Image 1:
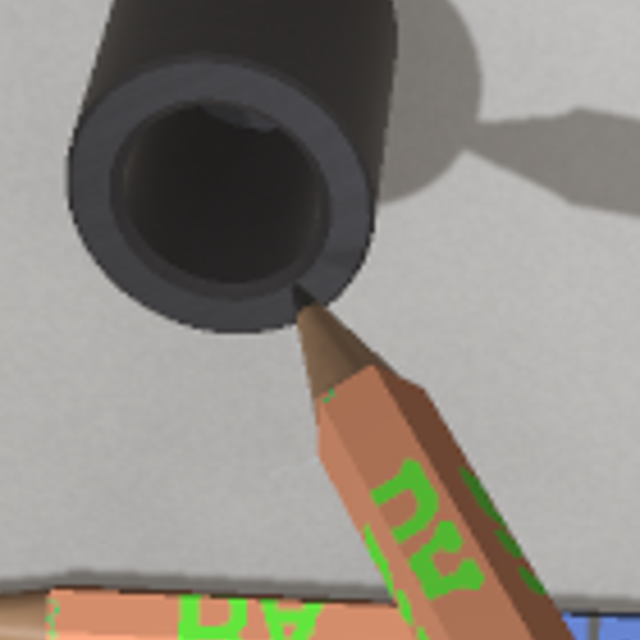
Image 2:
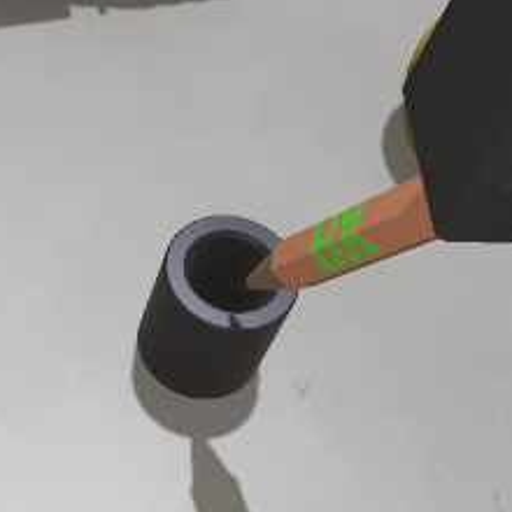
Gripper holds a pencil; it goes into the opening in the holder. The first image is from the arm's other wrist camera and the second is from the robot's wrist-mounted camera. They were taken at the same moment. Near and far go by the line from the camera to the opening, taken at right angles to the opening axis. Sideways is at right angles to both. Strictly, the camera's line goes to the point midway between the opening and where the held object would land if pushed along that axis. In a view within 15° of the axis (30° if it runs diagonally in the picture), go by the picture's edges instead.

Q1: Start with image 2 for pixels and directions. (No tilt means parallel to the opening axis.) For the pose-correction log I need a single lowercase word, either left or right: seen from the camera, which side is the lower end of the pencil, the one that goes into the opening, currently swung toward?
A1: left

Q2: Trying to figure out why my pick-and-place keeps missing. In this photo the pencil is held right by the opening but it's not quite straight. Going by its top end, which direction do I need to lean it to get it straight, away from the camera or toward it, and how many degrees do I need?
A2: Away from the camera, 11.5°

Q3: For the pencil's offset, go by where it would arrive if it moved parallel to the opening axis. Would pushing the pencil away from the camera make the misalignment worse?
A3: No

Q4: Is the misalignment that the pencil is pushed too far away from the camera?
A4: No

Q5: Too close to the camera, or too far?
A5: Too close.
